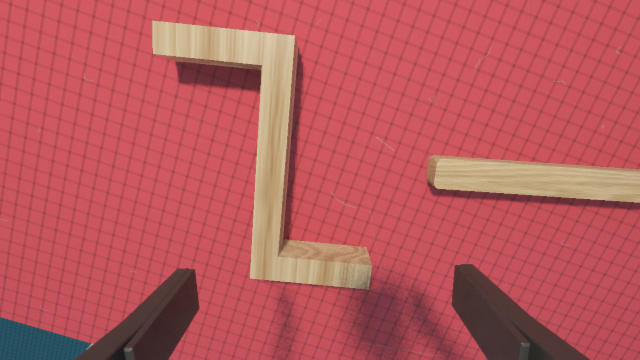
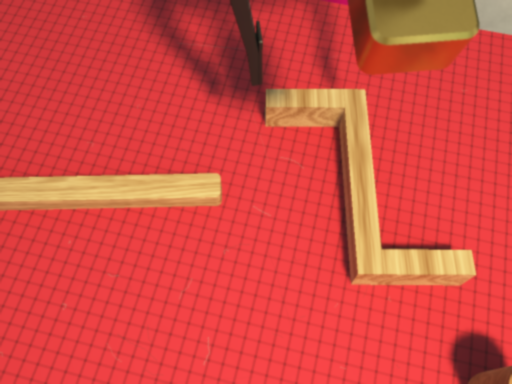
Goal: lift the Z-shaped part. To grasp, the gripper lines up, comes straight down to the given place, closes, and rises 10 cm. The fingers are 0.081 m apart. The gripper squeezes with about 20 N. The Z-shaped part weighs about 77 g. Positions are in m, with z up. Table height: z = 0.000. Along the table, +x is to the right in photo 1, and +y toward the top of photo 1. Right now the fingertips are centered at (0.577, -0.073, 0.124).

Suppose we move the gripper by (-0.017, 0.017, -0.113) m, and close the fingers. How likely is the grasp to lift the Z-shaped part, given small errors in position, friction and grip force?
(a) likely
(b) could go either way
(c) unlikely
a

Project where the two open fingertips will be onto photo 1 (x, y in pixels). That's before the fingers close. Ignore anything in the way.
(234, 170) and (358, 167)
